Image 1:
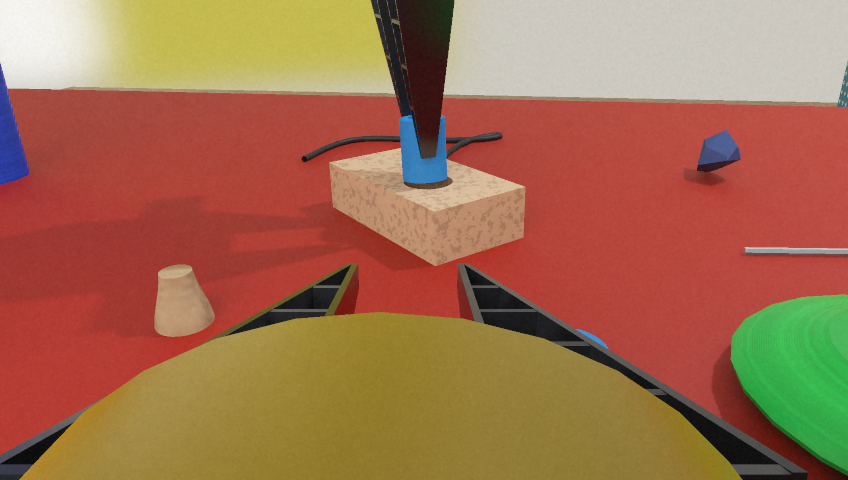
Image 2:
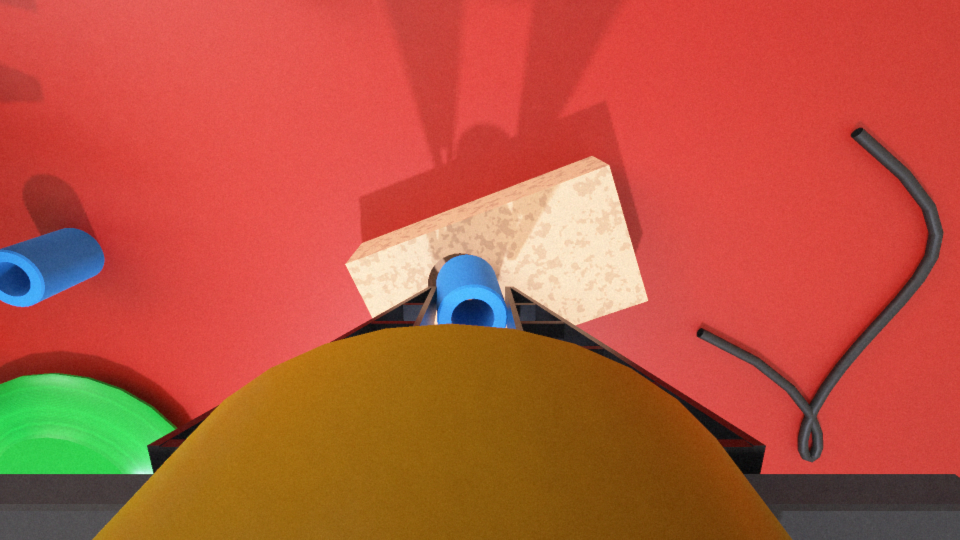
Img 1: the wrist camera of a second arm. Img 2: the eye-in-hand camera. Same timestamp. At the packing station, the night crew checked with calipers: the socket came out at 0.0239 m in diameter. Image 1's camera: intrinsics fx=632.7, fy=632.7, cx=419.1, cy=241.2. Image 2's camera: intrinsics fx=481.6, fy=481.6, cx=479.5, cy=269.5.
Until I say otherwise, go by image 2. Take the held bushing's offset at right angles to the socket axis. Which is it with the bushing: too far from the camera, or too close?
Too close to the camera, 1 mm.
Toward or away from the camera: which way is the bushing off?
Toward the camera
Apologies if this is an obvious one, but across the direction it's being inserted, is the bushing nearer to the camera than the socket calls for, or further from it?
nearer
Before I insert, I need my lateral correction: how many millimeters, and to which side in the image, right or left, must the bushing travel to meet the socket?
2 mm, left
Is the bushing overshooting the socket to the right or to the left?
right
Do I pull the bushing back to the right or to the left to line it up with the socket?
left
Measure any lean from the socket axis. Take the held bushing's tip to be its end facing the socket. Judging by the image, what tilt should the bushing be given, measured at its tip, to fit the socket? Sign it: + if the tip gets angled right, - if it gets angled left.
5°
